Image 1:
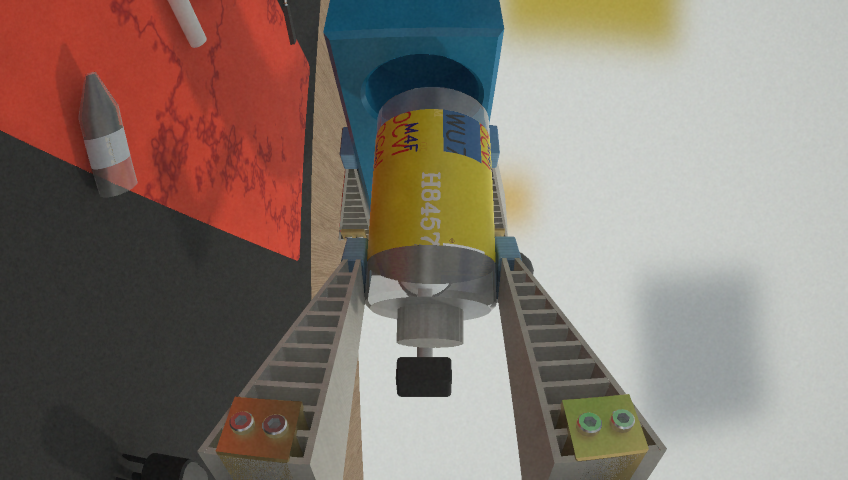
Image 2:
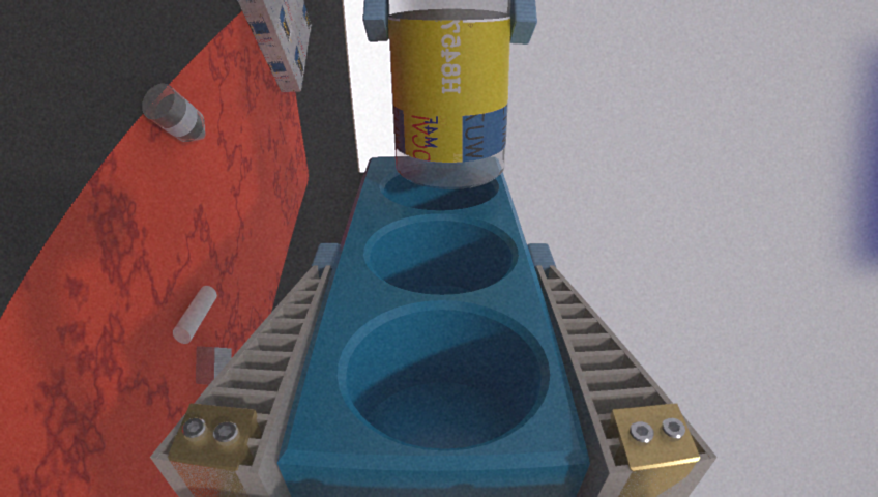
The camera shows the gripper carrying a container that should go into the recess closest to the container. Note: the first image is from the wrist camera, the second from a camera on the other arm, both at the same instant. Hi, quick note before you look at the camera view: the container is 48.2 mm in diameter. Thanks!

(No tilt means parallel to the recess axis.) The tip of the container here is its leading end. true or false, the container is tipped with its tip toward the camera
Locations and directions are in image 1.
true
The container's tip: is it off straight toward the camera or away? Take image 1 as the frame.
Toward, by 2°.
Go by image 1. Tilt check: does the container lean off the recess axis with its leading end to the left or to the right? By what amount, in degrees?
Right, 1 degree
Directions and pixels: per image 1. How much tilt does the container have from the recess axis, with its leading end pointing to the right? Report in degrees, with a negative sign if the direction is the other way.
+1
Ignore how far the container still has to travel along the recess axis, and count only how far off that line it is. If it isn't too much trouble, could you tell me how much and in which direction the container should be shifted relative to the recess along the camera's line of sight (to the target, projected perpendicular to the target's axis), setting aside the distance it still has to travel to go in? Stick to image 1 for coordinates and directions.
3.4 mm toward the camera
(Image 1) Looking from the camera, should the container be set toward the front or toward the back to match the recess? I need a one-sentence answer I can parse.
It should be set toward the front.
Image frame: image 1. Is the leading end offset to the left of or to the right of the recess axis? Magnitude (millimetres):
Right, 4.7 mm
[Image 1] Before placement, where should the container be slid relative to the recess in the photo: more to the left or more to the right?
It should be slid more to the left.
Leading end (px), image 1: [433, 118]
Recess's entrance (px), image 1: [422, 97]
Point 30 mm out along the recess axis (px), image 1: [422, 153]
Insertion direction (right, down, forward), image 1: [0.01, -0.92, 0.39]
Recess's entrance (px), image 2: [439, 183]
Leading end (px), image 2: [450, 167]
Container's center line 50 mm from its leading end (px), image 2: [449, 55]
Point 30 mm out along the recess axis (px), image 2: [439, 120]
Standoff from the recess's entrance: 9.4 mm
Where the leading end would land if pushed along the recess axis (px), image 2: [449, 186]
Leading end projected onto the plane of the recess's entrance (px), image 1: [432, 102]
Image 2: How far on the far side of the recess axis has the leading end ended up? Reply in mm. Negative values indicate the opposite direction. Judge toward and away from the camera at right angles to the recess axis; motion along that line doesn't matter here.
-3.3
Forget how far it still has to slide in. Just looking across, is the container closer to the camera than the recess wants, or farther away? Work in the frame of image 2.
closer
